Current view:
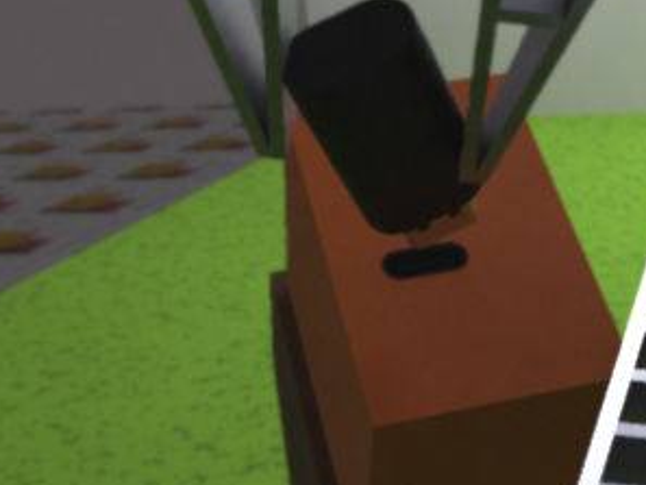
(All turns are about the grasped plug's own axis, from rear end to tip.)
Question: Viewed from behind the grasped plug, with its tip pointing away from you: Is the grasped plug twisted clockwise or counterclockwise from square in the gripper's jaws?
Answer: counterclockwise

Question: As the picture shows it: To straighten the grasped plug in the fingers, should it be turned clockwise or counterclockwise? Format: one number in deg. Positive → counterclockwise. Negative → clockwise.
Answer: -26

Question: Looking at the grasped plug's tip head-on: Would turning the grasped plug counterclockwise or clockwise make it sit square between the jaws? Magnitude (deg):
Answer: 26° counterclockwise

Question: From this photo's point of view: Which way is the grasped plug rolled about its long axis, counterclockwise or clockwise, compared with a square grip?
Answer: counterclockwise
